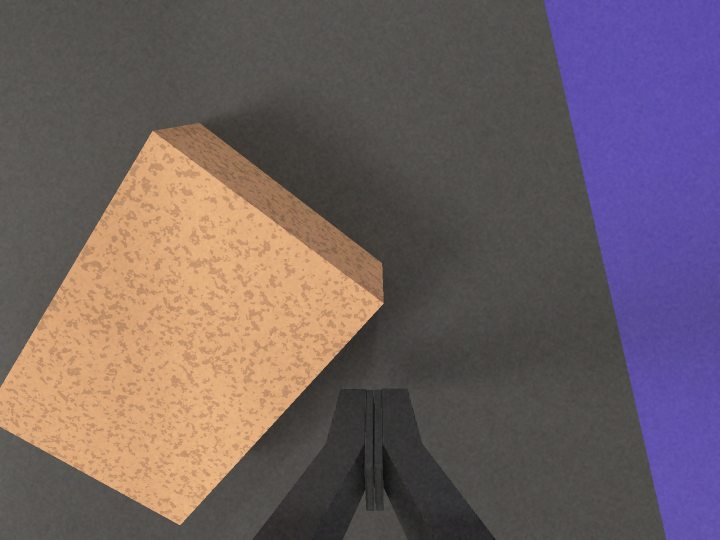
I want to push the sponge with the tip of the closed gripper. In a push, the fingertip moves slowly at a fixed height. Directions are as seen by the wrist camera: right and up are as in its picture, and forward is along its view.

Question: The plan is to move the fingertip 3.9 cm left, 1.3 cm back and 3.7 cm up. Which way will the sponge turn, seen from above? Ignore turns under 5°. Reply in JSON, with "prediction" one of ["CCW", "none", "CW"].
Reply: {"prediction": "CCW"}

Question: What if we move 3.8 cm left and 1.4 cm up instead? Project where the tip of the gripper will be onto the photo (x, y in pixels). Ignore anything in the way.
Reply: (235, 358)

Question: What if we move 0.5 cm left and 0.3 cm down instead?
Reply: (354, 421)

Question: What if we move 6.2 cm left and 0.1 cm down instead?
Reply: (149, 412)

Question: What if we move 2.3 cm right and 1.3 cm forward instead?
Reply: (448, 396)
